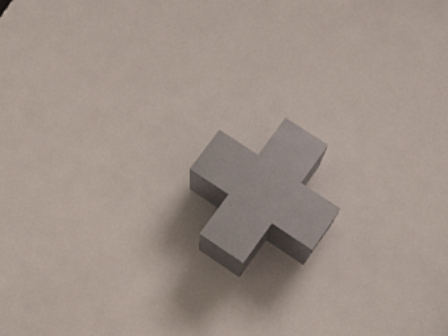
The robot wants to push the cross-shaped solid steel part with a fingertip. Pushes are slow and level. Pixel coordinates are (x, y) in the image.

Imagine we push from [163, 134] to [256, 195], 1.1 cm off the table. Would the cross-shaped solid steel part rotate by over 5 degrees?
No
